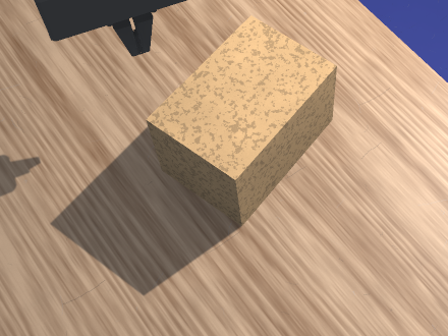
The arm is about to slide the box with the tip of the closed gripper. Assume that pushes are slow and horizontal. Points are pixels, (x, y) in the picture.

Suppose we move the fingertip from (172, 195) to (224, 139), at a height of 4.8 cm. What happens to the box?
It slides along with almost no turn.
